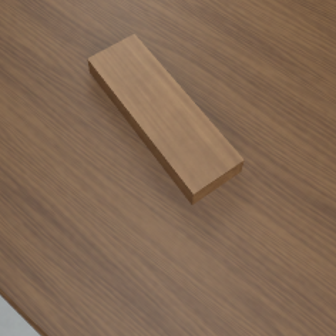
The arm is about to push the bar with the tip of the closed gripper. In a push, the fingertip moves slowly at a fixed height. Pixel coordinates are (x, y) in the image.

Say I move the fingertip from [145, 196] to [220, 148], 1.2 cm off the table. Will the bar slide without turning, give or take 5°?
No

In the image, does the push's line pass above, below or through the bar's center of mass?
Below it

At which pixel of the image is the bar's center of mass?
[161, 112]

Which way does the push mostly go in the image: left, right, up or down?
right
